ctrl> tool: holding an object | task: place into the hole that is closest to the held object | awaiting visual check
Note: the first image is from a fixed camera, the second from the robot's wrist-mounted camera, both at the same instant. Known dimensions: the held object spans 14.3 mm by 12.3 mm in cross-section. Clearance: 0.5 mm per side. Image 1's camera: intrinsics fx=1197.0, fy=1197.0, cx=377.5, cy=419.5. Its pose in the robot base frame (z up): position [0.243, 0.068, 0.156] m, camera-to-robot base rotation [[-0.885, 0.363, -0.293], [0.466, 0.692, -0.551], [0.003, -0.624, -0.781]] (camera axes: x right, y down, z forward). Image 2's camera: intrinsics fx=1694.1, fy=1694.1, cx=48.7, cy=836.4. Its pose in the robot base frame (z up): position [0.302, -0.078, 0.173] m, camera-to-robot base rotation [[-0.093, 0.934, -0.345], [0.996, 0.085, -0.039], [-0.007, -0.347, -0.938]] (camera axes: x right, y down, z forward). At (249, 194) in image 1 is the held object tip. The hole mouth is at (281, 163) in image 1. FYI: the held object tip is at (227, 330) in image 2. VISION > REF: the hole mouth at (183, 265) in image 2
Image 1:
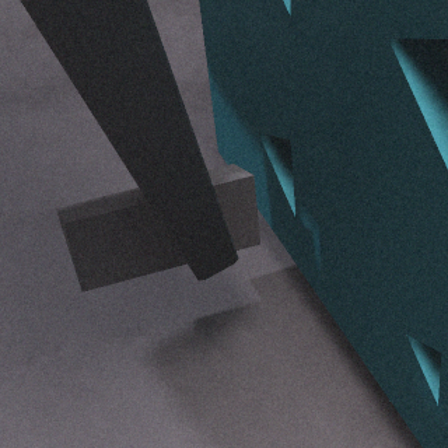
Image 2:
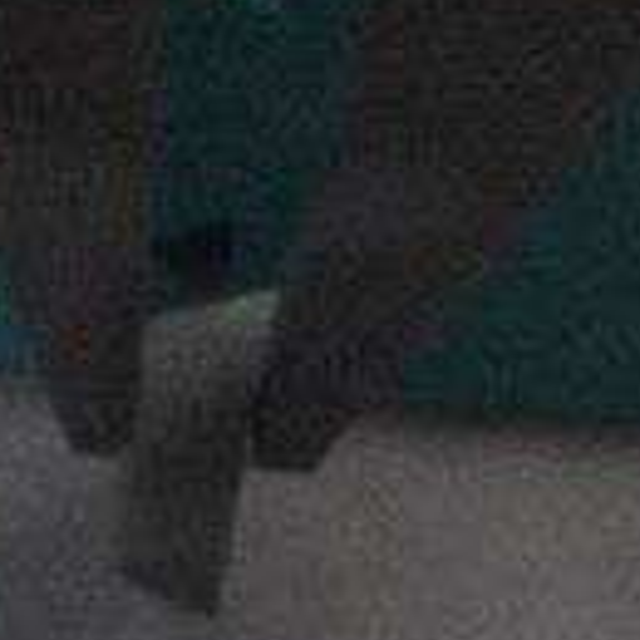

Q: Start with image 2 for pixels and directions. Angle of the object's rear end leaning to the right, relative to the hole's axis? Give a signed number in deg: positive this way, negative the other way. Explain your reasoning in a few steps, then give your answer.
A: Tip at (227, 330)
20 mm back along its center line: (195, 498)
If it were straight, that would be at (216, 500)
The difference has a component of 20.6 px to the left
At about 10.31 px/mm, that's 20.6 / 10.31 = 2.0 mm
Its rear end leans asin(2.0 / 20) = 6° that way, so its tip points to the right
=> -6
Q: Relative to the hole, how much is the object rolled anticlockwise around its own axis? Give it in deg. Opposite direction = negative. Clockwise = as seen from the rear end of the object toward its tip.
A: 0
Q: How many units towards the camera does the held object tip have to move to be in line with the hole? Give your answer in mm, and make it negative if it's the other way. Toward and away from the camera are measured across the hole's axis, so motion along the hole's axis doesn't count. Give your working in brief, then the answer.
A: Image 2: tip at (227, 330), hole at (183, 265)
Image 1: tip at (249, 194), hole at (281, 163)
Let g be the gap along the axis, d the offset away from image 2's camera, and s the offset to the right in image 2
s ≈ 5.0 mm
In image 2 it looks 5.9 mm out along the axis: 0.78 g + 0.63 d - 0.01 s = 5.9
In image 1 it looks 3.0 mm across the axis (down is positive): 0.77 d + 0.64 s = 3.0
Solving: g = 7.8 mm, d = -0.3 mm
=> -0.3
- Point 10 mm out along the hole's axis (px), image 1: (224, 182)
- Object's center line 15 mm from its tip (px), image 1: (157, 218)
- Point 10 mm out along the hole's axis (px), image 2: (177, 346)
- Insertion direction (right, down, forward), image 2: [0.09, -0.93, 0.34]
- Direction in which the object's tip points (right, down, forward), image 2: [0.19, -0.92, 0.34]
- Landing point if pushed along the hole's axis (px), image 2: (232, 266)
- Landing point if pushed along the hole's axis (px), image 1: (293, 179)
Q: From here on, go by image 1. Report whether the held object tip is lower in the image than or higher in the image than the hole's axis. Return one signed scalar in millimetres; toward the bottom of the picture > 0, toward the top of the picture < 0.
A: 3.0
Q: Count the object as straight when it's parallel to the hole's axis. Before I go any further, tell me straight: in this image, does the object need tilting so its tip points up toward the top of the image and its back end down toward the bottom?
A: Yes
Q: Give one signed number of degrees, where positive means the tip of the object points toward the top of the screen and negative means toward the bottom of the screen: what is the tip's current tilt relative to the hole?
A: -4
